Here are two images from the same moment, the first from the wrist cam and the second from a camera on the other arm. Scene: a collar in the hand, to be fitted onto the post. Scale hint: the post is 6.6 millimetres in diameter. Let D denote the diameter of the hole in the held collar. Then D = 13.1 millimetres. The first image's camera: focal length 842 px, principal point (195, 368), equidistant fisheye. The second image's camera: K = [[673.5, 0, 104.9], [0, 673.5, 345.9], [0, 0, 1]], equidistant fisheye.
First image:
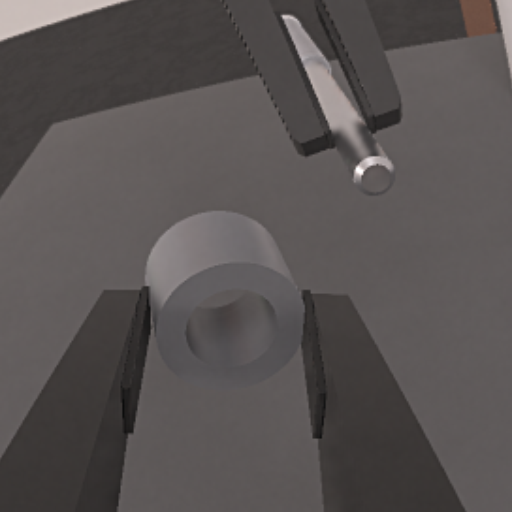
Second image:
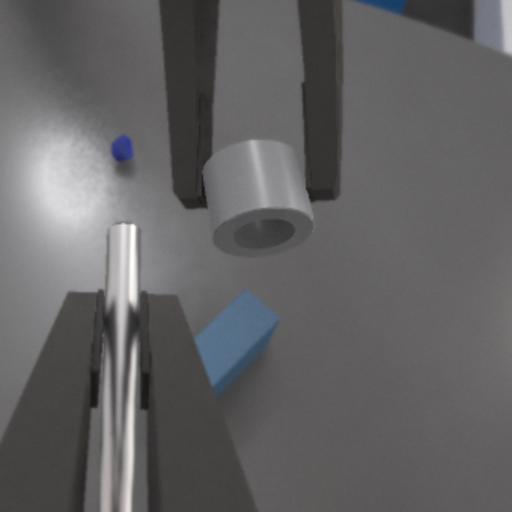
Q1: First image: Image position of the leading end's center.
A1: (213, 272)
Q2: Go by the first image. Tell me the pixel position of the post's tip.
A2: (376, 178)
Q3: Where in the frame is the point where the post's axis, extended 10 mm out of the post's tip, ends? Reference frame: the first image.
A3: (390, 203)
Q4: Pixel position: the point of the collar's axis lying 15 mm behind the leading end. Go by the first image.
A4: (230, 324)
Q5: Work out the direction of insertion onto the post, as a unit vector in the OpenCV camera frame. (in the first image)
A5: [-0.02, -0.55, 0.83]
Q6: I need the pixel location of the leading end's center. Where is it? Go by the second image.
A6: (264, 234)
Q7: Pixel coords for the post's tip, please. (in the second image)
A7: (124, 226)
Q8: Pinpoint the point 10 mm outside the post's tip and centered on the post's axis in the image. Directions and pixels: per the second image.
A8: (125, 181)
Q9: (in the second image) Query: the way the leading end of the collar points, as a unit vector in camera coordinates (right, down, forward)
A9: [0.06, 0.94, -0.32]
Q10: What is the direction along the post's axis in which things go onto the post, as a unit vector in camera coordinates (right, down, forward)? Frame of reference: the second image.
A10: [-0.03, 0.97, -0.24]
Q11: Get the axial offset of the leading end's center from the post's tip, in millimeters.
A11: 2 mm
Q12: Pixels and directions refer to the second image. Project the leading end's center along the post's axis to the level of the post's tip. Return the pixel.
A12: (264, 241)
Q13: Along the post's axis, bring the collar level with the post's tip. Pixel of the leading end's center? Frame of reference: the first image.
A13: (213, 267)
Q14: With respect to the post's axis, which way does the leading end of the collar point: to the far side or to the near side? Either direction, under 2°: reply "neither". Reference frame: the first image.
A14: near side
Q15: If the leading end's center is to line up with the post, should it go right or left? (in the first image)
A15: right
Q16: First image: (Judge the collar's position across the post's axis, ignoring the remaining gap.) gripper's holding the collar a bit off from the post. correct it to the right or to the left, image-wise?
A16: to the right
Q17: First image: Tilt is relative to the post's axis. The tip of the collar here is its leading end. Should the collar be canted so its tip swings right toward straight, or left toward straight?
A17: Right
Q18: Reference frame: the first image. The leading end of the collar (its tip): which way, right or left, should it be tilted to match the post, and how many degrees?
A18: Right, 6°
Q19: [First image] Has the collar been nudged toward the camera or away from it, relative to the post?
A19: Away from it
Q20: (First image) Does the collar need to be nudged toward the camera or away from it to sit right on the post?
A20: Toward it
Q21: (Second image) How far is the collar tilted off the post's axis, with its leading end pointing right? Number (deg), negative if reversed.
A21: 6
